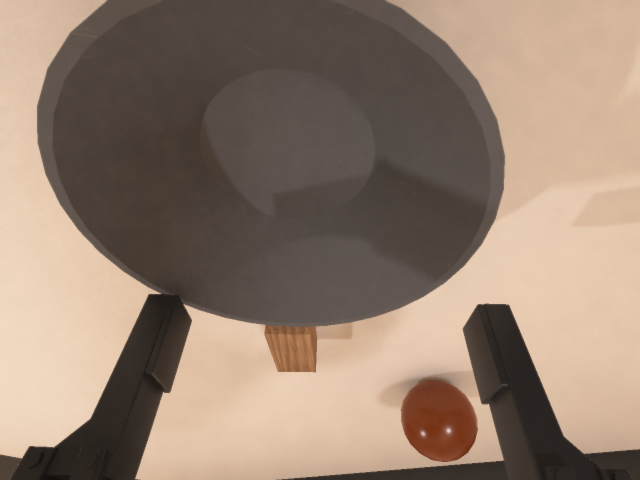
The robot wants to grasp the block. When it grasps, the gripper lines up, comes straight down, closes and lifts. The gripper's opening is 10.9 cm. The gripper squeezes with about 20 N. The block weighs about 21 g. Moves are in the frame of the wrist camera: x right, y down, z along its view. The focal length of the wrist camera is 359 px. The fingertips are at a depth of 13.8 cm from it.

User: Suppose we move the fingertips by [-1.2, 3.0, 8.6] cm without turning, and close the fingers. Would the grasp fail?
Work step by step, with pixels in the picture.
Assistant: Open fingertips: [218, 329] and [392, 334]
Their height above the table: 1.3 cm
Way in: clear.
The fingers overlap it by 1.2 cm from their tips.
Width at the pads: 2.5 cm
Once gripped, the pads press on it head-on.
Weight: about 21 g
Center of mass: [293, 336], 0.8 cm horizontally from the middle of where it's gripped
The pads can hold that.
Answer: No.

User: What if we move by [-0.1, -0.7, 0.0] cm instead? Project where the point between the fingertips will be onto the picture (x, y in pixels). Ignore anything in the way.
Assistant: [323, 294]

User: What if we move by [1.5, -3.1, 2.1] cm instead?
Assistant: [359, 232]

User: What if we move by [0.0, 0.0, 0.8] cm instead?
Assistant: [326, 307]

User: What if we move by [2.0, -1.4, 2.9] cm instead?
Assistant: [367, 269]

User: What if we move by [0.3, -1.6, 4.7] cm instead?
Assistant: [331, 262]

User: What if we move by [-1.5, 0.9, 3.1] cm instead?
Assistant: [293, 318]
